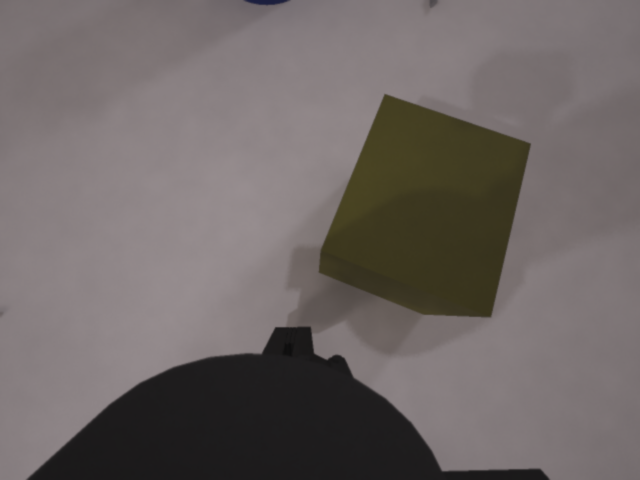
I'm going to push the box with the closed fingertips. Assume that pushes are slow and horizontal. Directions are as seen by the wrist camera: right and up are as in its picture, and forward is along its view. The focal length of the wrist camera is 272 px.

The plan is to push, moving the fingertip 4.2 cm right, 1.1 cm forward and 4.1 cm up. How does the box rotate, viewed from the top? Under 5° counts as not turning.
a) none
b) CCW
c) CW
a
